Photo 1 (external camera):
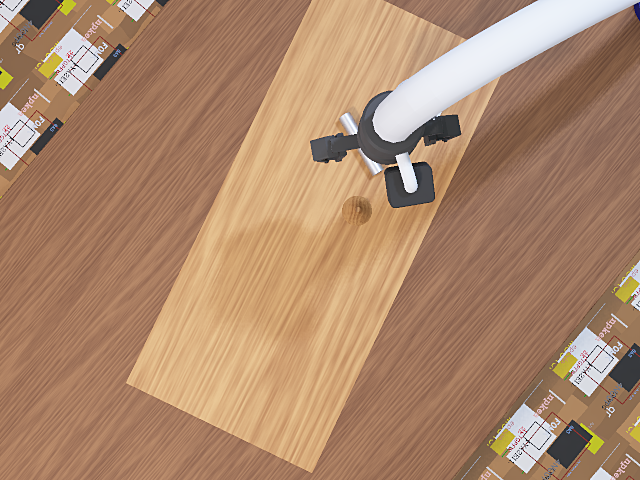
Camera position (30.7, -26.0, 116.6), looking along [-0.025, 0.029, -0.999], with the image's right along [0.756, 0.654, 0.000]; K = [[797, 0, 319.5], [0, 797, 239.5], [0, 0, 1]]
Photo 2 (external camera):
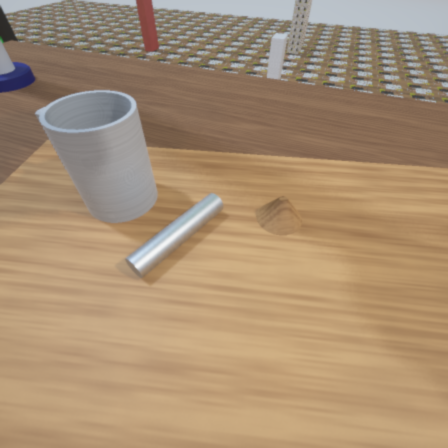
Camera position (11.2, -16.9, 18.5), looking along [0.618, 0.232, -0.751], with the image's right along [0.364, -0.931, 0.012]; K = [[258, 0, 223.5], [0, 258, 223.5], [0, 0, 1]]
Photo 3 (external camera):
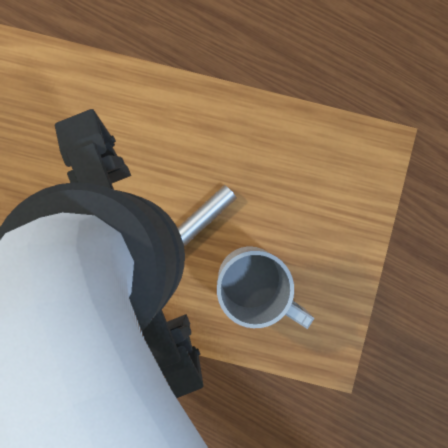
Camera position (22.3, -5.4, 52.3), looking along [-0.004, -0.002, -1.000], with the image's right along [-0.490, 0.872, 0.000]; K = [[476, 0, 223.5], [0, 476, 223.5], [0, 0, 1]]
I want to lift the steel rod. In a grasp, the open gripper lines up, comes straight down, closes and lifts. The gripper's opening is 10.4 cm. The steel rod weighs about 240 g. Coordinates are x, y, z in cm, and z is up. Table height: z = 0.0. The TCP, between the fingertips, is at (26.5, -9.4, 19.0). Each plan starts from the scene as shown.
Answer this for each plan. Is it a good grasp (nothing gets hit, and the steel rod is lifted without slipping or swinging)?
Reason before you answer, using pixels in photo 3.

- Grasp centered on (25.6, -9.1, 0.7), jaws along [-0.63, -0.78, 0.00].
Open fingertips: (162, 191) and (197, 280)
Their height above the table: 0.7 cm
Way in: clear.
The fingers overlap it by 1.3 cm from their tips.
Width at the pads: 2.7 cm
Once gripped, the pads press on it head-on.
Weight: about 240 g
Center of mass: (197, 221), 2.5 cm horizontally from the middle of where it's gripped
The pads can hold that.
Answer: Yes.

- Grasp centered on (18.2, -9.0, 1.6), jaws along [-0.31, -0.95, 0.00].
Open fingertips: (180, 140) and (246, 212)
Their height above the table: 1.6 cm
Way in: clear.
The fingers overlap it by 0.5 cm from their tips.
They meet a corner or a slope.
That's too steep for friction to hold.
Answer: No.

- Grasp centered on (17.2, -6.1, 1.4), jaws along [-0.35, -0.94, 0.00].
Open fingertips: (210, 144) and (273, 218)
Their height above the table: 1.4 cm
Way in: clear.
Between the pads: nothing. They close 0.6 cm to the side of it.
Answer: No.

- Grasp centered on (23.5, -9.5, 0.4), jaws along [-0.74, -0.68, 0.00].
Open fingertips: (175, 170) and (197, 263)
Their height above the table: 0.4 cm
Way in: clear.
The fingers overlap it by 1.7 cm from their tips.
Width at the pads: 2.8 cm
Once gripped, the pads press on it head-on.
Weight: about 240 g
Center of mass: (197, 221), 1.2 cm horizontally from the middle of where it's gripped
The pads can hold that.
Answer: Yes.

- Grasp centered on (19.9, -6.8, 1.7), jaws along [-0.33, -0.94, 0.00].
Open fingertips: (191, 162) and (256, 236)
Their height above the table: 1.7 cm
Way in: a finger hits the mug at (258, 251).
Answer: No.
